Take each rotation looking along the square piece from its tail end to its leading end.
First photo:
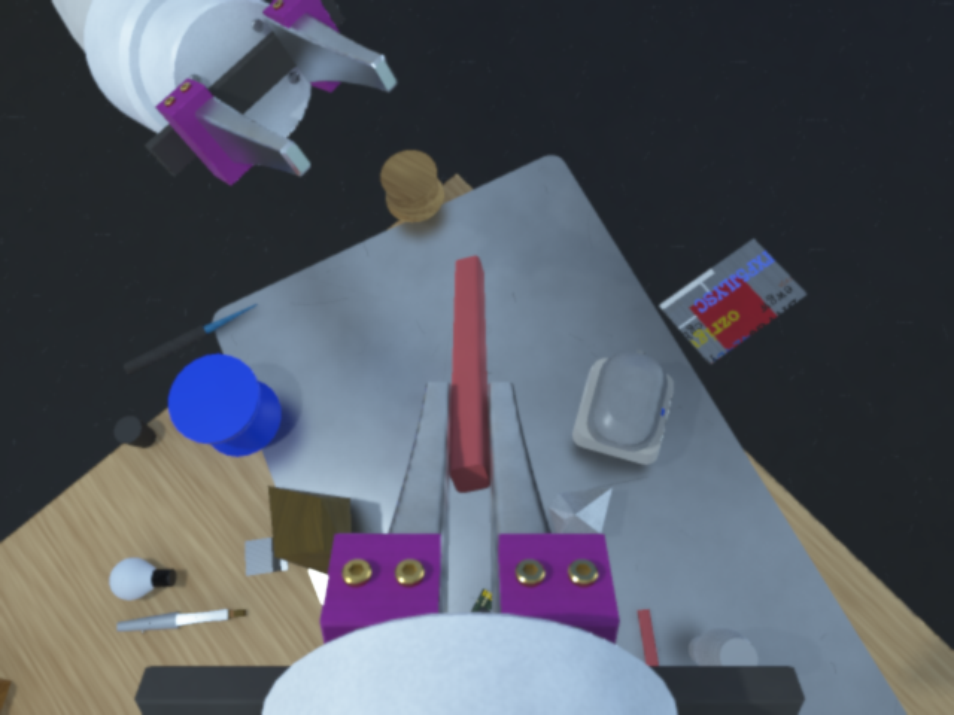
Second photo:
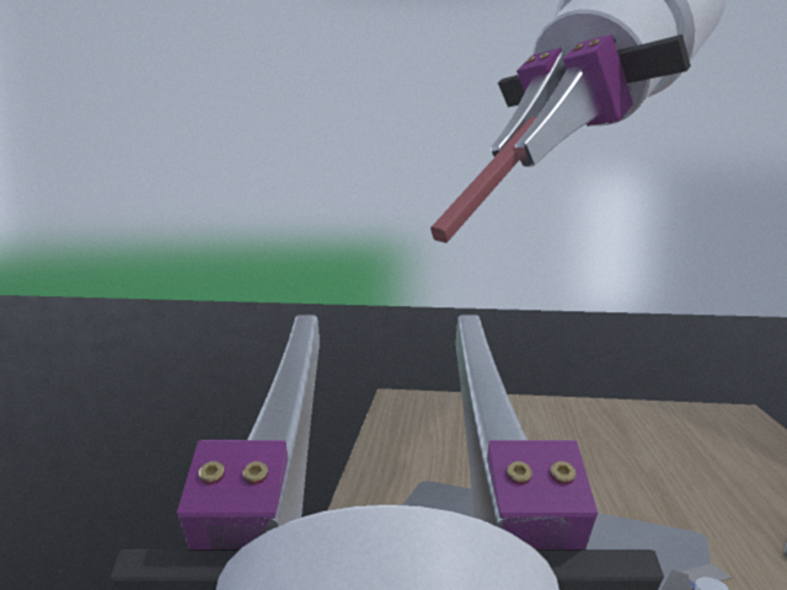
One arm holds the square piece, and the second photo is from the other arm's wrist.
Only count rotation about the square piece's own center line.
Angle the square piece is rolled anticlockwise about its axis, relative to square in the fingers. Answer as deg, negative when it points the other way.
16

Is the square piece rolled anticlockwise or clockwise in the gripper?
Anticlockwise
